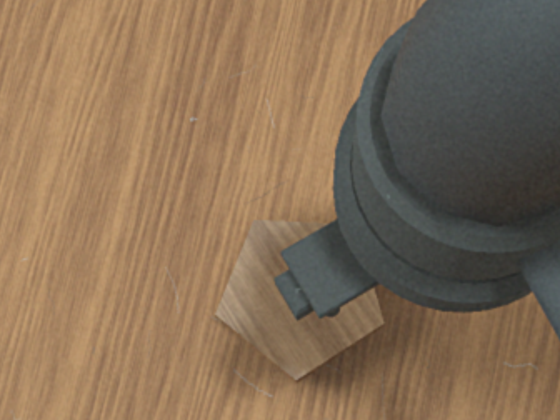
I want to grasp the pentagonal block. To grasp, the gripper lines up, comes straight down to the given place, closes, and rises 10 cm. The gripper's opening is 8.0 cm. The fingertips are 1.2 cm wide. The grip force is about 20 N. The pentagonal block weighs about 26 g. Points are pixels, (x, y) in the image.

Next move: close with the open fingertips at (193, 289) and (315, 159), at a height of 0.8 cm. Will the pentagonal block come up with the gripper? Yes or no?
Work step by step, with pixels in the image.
Way in: clear.
The fingers overlap it by 0.4 cm from their tips.
They only catch its edge, so the first finger pushes it aside.
Answer: No
